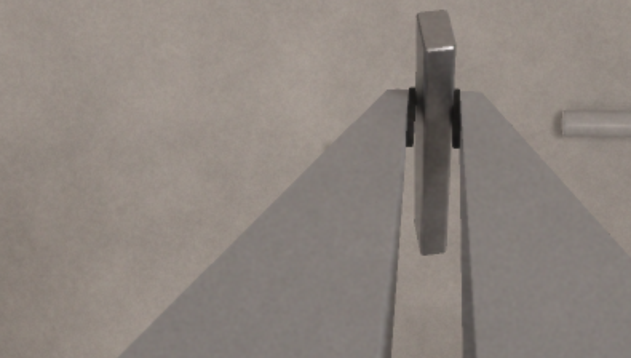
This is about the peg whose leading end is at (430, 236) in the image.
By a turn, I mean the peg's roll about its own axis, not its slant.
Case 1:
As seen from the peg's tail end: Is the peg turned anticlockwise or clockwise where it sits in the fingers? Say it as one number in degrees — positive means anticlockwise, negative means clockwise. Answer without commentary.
11
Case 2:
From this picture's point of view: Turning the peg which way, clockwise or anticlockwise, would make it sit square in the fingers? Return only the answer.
clockwise
